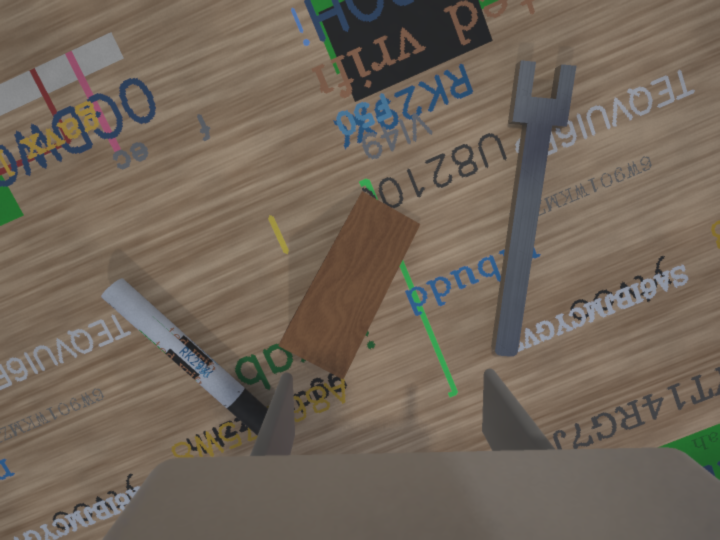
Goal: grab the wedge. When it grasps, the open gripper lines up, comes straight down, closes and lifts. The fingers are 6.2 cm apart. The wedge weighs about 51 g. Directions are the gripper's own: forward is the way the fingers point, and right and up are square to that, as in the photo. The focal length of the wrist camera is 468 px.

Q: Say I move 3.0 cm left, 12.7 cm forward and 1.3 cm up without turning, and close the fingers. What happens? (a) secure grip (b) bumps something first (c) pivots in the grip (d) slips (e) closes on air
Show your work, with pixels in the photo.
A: Open fingertips: [269, 289] and [374, 287]
Their height above the table: 1.4 cm
Way in: a finger hits the wedge at [377, 308].
Answer: b
